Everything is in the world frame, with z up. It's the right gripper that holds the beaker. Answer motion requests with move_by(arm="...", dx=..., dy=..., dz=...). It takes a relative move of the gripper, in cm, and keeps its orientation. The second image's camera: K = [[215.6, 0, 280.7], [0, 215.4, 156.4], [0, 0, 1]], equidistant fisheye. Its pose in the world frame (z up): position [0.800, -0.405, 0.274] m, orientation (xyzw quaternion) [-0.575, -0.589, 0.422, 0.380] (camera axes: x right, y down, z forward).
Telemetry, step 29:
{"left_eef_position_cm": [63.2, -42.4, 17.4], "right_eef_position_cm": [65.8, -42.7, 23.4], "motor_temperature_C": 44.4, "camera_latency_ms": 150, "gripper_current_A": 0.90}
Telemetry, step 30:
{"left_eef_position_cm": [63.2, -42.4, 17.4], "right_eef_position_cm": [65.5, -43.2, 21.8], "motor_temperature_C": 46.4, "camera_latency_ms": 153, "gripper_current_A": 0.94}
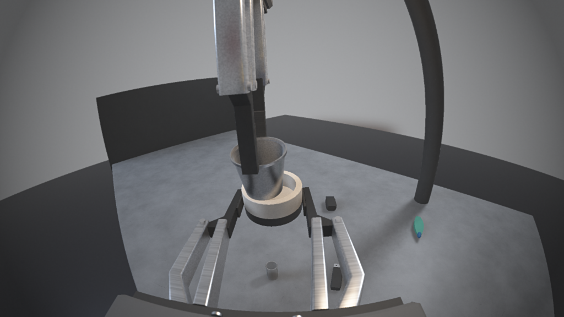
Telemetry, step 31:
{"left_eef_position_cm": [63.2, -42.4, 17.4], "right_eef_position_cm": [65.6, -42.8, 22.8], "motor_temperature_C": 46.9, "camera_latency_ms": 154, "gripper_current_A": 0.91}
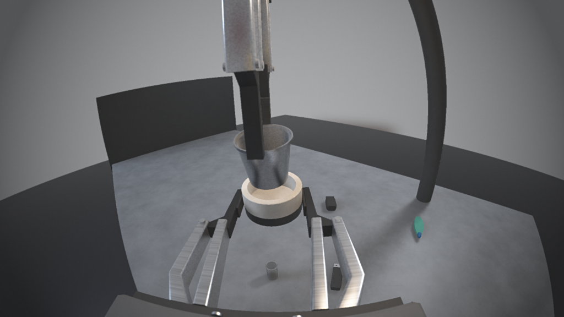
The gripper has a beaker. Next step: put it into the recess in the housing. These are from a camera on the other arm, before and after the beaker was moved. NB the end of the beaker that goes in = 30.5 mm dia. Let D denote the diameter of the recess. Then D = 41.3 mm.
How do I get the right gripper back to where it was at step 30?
move_by(arm="right", dx=-0.1, dy=-0.4, dz=-1.0)
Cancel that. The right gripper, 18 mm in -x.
move_by(arm="right", dx=-1.8, dy=0.0, dz=0.0)
